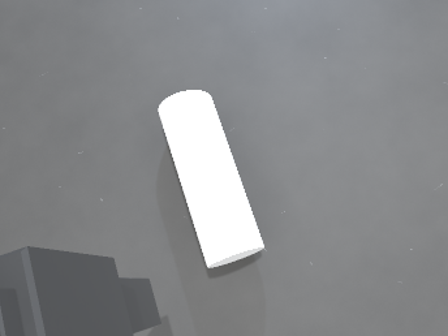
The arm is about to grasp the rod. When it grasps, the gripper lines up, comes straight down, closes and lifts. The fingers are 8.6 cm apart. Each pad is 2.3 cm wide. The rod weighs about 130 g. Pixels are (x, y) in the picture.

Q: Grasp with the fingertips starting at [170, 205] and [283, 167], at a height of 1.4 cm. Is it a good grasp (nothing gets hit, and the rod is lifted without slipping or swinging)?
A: Yes.
